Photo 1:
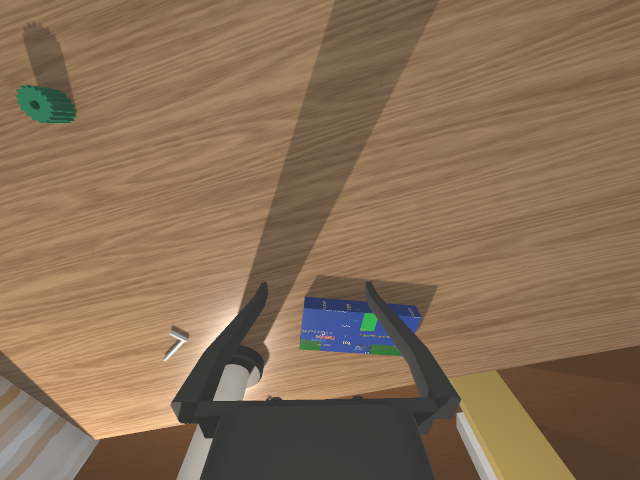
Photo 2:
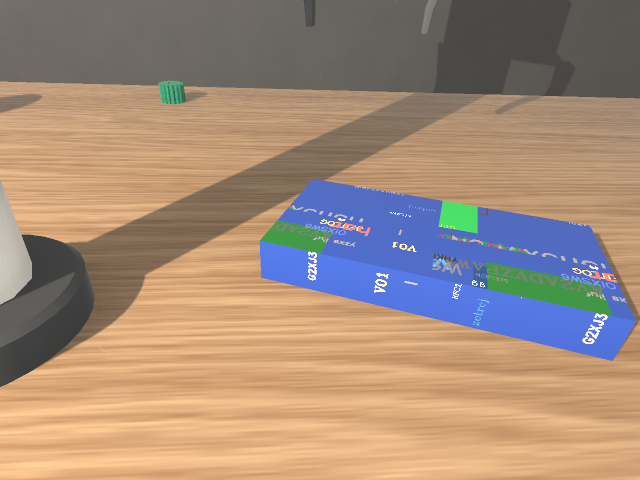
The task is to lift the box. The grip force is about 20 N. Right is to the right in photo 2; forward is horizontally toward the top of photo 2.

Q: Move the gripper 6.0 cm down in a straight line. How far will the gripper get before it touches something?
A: All the way
